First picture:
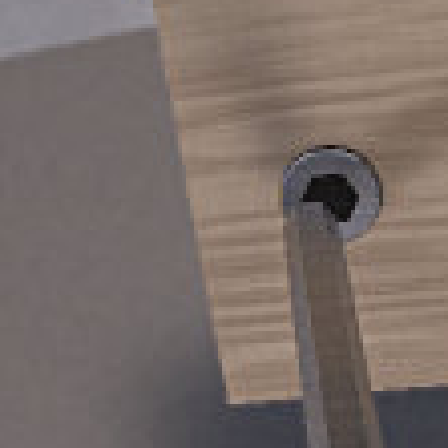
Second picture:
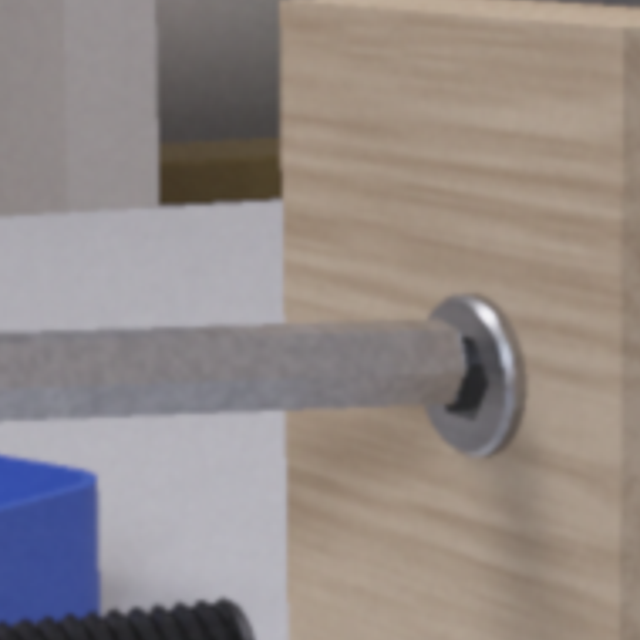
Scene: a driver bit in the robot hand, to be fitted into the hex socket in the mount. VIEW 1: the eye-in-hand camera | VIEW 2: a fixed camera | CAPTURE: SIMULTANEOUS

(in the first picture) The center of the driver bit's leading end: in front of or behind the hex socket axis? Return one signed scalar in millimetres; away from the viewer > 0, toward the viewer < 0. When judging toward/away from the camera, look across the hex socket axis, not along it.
+2.4
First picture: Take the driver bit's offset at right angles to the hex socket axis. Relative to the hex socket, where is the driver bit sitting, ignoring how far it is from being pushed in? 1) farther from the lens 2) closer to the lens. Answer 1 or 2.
1
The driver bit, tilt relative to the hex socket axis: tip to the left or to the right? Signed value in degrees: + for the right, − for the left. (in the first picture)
-10
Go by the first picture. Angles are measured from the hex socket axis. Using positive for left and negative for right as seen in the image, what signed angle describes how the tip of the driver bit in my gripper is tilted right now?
10°
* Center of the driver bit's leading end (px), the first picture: (309, 223)
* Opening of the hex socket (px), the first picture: (329, 199)
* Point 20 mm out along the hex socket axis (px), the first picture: (308, 272)
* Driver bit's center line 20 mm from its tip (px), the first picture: (322, 303)
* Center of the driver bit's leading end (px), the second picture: (450, 361)
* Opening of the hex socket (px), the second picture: (460, 376)
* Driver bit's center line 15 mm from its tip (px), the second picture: (246, 368)
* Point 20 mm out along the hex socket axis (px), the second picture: (214, 408)
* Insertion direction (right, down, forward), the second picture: [0.89, -0.09, 0.44]
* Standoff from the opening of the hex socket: 2.4 mm
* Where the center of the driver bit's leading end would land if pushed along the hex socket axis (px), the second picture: (478, 357)
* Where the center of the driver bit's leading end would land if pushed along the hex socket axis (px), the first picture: (312, 215)
